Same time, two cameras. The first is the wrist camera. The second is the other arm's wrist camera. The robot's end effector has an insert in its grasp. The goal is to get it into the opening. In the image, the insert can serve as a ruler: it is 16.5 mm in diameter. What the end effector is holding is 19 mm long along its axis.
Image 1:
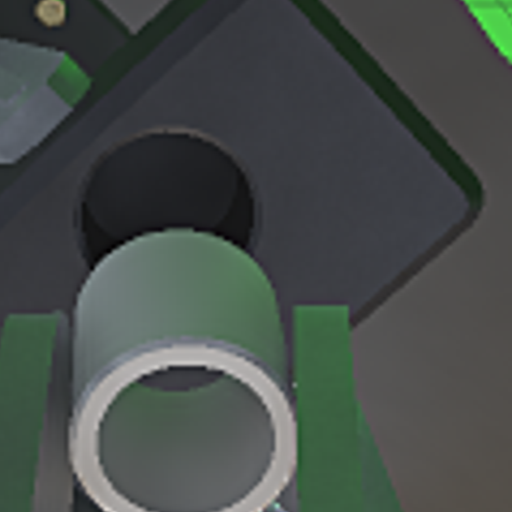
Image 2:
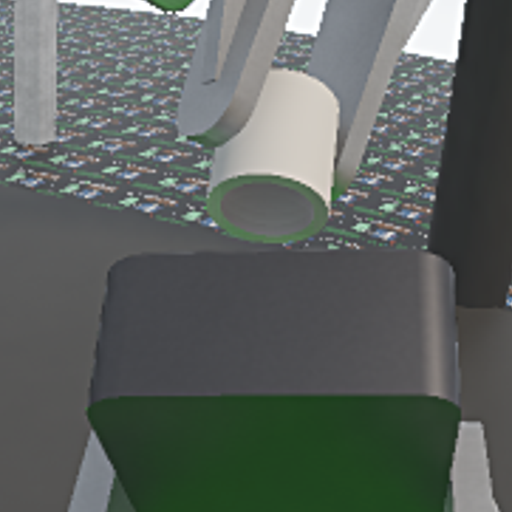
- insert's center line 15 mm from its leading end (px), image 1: (183, 417)
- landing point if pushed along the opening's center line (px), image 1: (159, 233)
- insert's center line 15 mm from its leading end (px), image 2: (278, 124)
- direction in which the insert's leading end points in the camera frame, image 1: [-0.10, -0.53, 0.84]
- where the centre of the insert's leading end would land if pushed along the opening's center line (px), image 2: (256, 371)
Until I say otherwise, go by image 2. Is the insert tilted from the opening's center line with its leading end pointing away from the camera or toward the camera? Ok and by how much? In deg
away, 6°
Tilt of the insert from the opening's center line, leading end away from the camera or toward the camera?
away
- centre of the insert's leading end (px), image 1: (176, 323)
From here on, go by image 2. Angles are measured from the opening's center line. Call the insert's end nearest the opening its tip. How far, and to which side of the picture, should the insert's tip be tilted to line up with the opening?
3° to the right
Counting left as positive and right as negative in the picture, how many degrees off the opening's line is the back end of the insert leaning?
-3°
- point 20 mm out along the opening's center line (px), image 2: (262, 248)
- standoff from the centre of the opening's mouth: 0.0253 m
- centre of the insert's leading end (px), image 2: (267, 210)
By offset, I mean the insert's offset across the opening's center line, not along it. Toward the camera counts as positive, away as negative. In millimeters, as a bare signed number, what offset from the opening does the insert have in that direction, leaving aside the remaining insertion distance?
1.7
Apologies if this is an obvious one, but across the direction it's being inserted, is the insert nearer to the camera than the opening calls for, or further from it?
nearer
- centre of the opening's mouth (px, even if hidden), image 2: (254, 378)
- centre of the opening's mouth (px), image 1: (168, 218)
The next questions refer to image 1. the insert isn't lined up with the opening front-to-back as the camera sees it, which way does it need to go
forward, toward the camera
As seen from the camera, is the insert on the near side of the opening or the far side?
far
